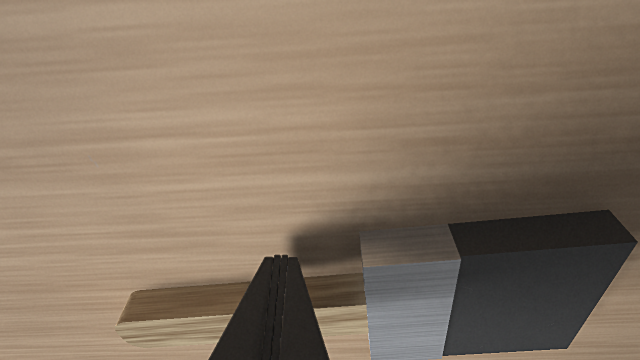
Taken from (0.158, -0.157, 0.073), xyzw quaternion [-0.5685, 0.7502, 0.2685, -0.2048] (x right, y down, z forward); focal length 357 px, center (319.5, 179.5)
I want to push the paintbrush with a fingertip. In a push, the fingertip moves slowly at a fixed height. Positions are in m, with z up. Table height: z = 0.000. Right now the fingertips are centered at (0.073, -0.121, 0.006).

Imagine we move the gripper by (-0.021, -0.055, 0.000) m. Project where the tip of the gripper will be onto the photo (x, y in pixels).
(467, 281)

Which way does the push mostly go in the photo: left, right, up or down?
right

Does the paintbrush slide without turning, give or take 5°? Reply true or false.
false
